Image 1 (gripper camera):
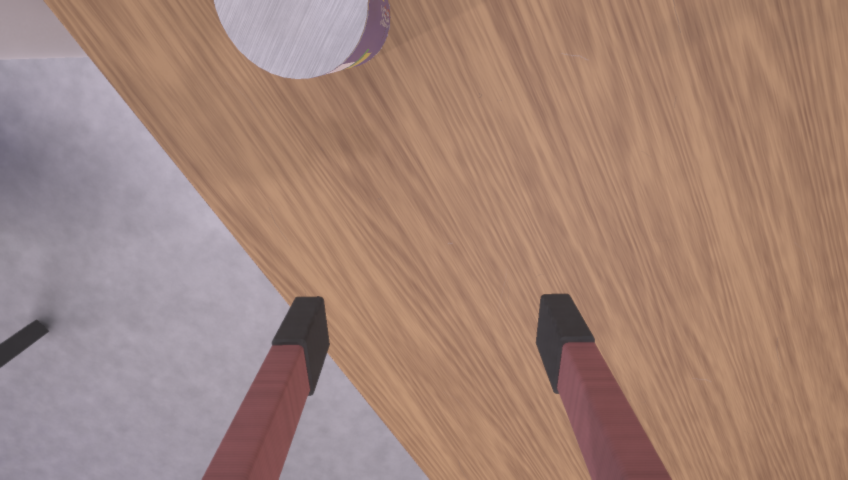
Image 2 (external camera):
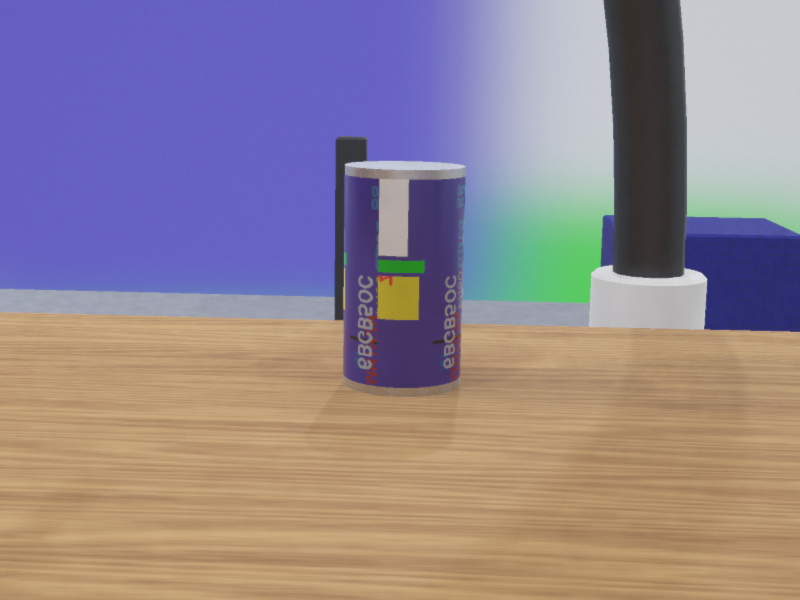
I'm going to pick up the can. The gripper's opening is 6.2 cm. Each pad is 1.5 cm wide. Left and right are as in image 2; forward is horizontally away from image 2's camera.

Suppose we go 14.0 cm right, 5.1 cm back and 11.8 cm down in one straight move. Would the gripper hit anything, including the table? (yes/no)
yes
